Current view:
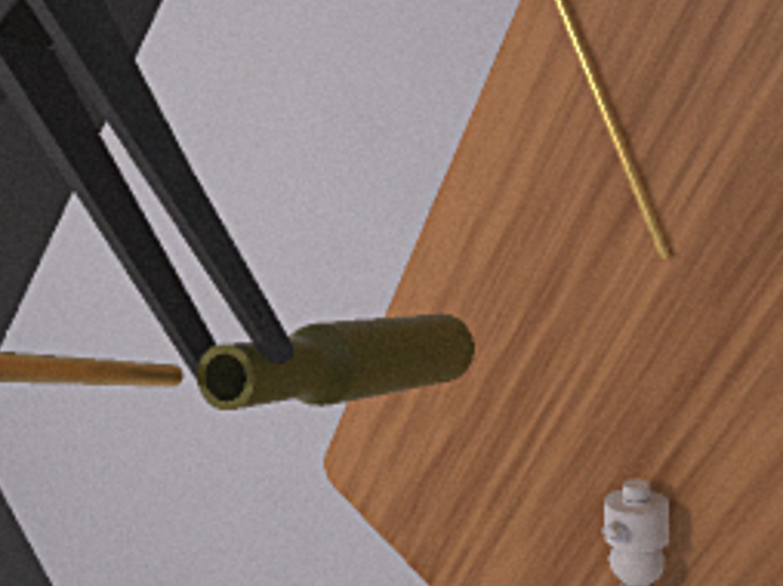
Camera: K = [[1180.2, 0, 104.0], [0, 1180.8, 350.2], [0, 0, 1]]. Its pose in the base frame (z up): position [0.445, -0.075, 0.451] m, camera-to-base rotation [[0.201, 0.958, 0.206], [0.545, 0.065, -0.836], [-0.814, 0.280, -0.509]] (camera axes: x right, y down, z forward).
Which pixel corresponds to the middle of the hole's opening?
(225, 377)
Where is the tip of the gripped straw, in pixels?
(172, 375)
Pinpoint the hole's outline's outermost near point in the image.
(245, 374)
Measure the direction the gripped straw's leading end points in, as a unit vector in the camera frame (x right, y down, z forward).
[0.42, 0.04, 0.91]
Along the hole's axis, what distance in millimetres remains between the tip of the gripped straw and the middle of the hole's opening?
2.7 mm
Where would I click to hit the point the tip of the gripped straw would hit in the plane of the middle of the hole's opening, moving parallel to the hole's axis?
(179, 375)
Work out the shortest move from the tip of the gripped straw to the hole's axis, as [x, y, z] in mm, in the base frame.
[0.8, 10.8, -3.7]
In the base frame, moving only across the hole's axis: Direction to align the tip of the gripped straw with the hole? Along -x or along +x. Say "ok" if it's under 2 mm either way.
ok
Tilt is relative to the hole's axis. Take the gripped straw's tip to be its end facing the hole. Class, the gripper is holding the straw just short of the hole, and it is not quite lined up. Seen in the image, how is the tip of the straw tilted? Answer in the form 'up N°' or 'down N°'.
down 4°
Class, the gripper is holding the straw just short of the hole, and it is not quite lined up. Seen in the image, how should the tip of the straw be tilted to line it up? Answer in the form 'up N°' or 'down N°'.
up 4°
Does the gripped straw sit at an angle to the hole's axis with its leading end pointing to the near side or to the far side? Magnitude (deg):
far side, 14 deg
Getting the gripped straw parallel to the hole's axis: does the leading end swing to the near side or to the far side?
near side
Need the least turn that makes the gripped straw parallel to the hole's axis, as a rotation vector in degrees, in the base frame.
[13, 6, 1]
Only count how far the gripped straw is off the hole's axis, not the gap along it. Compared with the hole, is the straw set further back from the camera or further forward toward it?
Further back
